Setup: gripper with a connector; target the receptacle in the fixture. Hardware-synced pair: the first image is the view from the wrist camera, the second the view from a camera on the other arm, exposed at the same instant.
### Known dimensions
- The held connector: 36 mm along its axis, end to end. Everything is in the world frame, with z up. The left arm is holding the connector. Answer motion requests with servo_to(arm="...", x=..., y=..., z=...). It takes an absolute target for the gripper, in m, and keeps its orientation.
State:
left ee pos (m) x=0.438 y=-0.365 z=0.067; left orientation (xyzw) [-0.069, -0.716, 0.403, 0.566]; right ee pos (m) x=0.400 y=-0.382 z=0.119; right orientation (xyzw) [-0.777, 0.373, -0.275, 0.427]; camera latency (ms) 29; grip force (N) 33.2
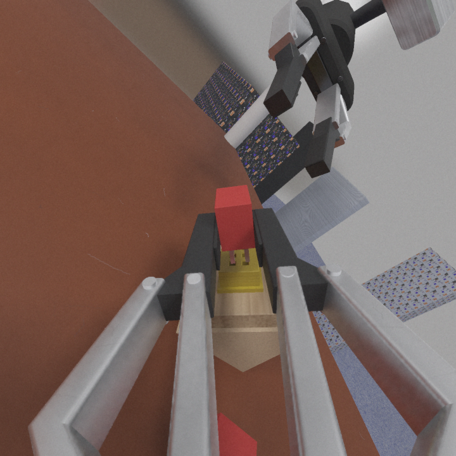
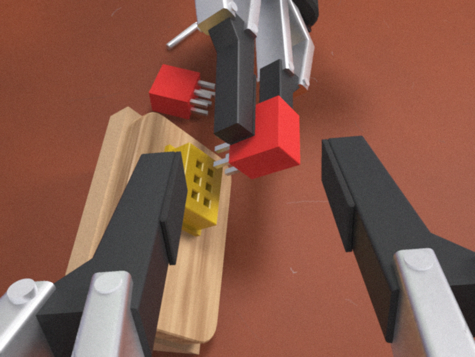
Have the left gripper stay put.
servo_to(arm="left", x=0.438, y=-0.365, z=0.067)
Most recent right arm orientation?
[-0.777, 0.373, -0.275, 0.427]
